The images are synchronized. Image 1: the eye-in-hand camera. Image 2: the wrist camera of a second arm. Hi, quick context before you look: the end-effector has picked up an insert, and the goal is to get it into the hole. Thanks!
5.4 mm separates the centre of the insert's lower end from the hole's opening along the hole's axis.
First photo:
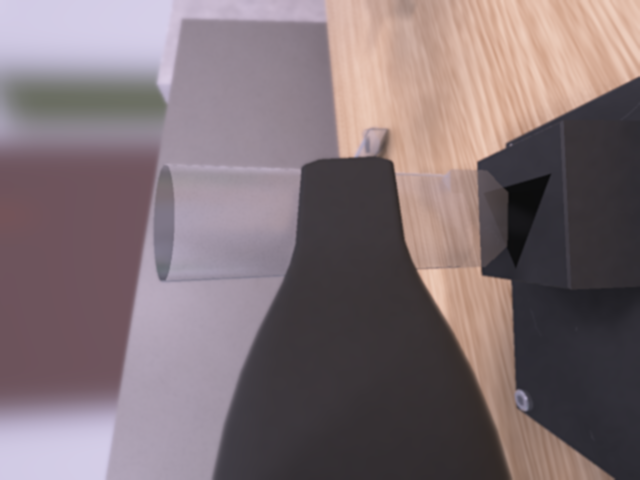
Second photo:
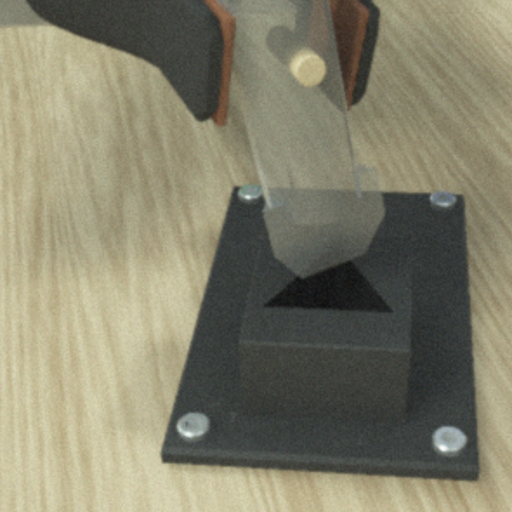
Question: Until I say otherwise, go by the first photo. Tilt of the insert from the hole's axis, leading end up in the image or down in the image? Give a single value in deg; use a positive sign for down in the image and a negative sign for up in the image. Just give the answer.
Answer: 1
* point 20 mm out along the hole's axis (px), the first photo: (433, 214)
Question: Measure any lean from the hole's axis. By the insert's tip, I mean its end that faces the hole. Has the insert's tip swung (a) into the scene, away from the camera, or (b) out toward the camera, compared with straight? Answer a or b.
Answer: a
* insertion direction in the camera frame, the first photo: [1.00, -0.03, 0.08]
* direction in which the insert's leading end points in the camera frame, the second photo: [0.19, 0.69, 0.70]
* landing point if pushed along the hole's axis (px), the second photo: (325, 280)
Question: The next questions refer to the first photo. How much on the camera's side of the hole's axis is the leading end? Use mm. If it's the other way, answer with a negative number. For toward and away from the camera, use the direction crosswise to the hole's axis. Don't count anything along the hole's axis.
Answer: 1
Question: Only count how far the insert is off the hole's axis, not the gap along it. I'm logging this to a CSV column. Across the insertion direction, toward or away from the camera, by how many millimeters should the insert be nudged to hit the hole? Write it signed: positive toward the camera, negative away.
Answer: -1
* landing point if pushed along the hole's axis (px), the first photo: (516, 218)
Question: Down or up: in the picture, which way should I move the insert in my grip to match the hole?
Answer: up
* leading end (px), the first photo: (495, 219)
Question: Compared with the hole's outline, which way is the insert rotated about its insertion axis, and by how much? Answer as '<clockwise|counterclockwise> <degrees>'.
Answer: counterclockwise 26
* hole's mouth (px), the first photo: (513, 212)
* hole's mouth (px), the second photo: (330, 286)
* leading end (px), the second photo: (325, 256)
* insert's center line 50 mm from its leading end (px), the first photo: (287, 220)
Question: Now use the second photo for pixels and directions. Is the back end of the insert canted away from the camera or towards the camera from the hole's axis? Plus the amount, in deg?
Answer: away, 1°
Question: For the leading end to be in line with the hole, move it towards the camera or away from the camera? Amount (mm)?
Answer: towards, 2 mm
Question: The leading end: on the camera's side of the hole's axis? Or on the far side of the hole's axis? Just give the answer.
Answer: far side
